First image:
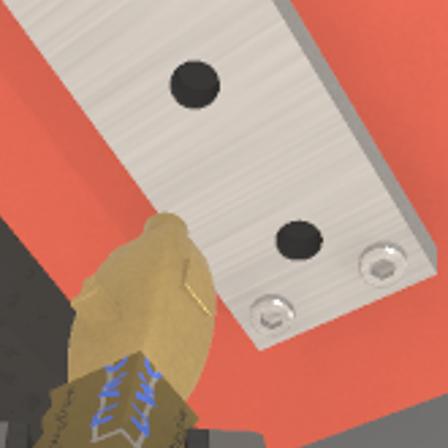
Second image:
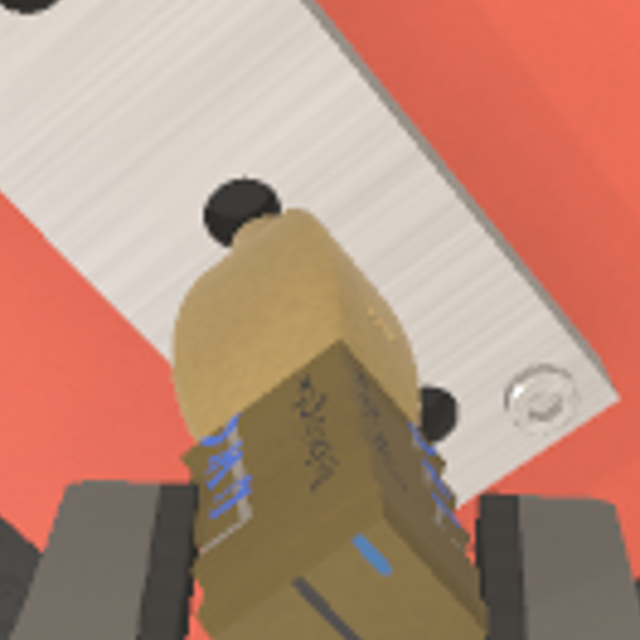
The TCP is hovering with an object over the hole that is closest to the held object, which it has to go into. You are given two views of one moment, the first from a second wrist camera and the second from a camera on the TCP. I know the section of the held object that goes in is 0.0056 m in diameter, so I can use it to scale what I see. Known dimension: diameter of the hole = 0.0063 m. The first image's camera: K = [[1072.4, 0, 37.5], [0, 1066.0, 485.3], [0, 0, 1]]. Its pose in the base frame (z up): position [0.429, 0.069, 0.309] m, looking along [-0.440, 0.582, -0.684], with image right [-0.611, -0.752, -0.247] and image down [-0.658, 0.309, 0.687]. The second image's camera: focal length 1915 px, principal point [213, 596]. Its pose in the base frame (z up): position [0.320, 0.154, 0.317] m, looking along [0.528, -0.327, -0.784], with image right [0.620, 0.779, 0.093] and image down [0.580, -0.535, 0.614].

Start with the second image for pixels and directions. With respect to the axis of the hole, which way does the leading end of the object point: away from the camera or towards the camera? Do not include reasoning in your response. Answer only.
away
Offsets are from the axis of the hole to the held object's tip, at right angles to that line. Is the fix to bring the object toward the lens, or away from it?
Away from the lens, 8 mm.
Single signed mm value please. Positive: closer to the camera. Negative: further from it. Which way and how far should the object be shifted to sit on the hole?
-8
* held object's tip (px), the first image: [166, 230]
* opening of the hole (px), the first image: [194, 85]
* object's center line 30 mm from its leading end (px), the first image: [126, 395]
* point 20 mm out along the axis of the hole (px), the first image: [170, 156]
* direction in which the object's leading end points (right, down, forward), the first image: [0.22, -0.75, 0.63]
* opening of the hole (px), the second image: [242, 214]
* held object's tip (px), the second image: [267, 250]
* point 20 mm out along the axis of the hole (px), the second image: [269, 332]
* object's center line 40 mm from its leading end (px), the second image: [330, 535]
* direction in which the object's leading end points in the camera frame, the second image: [-0.06, -0.55, 0.83]
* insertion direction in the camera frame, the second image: [-0.09, -0.61, 0.78]
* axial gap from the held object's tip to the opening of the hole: 23 mm
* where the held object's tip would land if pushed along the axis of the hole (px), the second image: [236, 120]
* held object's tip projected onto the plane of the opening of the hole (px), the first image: [193, 145]
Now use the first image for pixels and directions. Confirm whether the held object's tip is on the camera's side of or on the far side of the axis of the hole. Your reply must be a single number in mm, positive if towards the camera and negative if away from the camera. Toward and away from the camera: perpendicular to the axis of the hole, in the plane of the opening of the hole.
-8
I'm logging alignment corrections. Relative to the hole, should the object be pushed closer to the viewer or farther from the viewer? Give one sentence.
It should be pushed closer to the viewer.
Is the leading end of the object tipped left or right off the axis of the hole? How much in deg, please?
left, 3 degrees
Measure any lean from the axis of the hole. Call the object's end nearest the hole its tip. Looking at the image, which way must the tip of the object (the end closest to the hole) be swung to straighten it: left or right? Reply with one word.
right
